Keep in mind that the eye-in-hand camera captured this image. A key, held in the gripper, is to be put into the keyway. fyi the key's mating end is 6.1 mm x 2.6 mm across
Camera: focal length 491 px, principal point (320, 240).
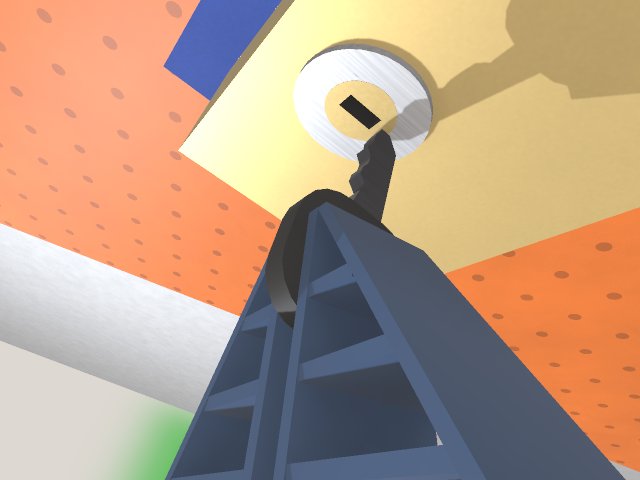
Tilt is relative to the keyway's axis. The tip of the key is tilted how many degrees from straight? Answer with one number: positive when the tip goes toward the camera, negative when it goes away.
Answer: -5°
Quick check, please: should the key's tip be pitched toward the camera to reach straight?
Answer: Yes
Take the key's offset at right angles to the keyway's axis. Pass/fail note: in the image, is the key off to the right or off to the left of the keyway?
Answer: Off to the right
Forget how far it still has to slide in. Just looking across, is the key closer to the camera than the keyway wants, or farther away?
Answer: farther away
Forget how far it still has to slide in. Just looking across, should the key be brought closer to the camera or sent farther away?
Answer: closer
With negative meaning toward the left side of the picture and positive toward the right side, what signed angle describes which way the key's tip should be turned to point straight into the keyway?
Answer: +2°
